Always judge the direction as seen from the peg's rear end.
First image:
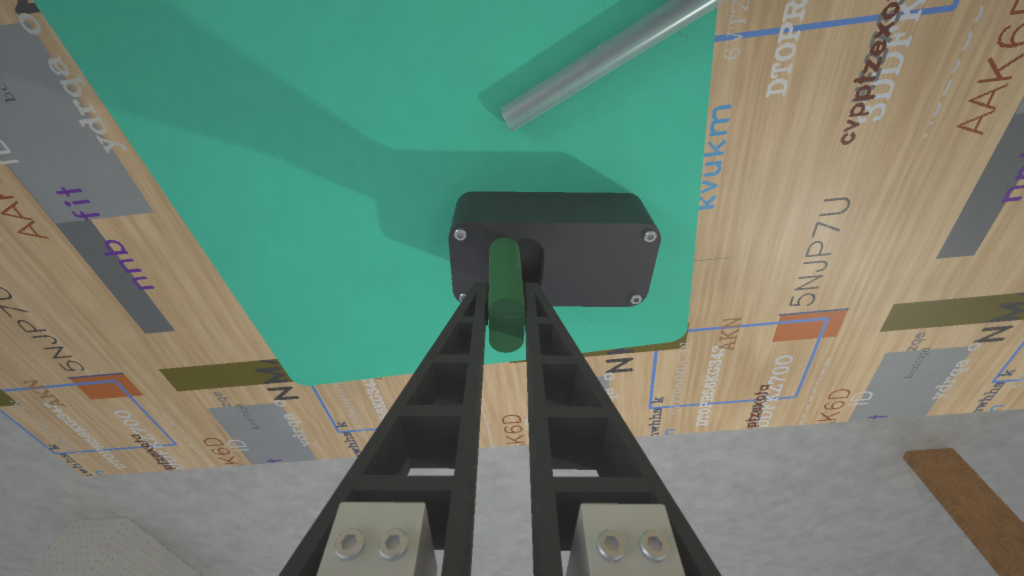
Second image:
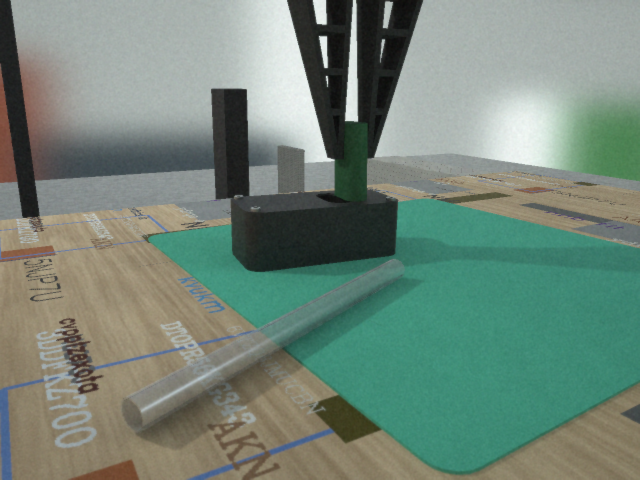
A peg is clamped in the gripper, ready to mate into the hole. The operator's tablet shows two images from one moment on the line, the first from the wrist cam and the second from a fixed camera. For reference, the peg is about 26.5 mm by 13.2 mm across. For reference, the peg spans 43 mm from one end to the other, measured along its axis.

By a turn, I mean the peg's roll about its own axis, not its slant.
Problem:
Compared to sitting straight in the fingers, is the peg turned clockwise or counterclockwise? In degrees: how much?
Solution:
0.0°
